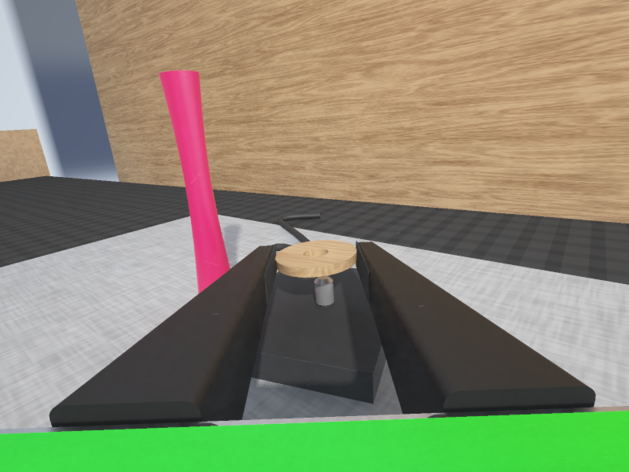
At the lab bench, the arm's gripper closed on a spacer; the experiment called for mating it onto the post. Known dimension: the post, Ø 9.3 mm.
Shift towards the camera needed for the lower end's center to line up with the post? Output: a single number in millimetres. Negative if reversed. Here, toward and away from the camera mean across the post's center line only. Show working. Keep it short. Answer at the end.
Lower end at [316, 261], post at [323, 277]
Gap along the axis ≈ 10.7 mm
Pushed straight on, it lands at [318, 282]
Its miss has a component of 4.9 px nearer to the camera
Scale that way ≈ 0.87 px/mm
Offset = 4.9 / 0.87 = 5.6 mm
So: -5.6
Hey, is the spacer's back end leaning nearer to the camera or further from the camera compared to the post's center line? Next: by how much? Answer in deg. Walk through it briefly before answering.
If it were straight, the spacer would be seen about 68° from end-on
It's seen about 70° from end-on
Its back end leans 70 - 68 = 2° further from the camera, so its lower end points nearer to the camera
So: 2° further
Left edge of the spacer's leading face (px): [276, 265]
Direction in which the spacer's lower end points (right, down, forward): [0.10, 0.95, 0.28]
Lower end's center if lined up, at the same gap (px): [321, 256]
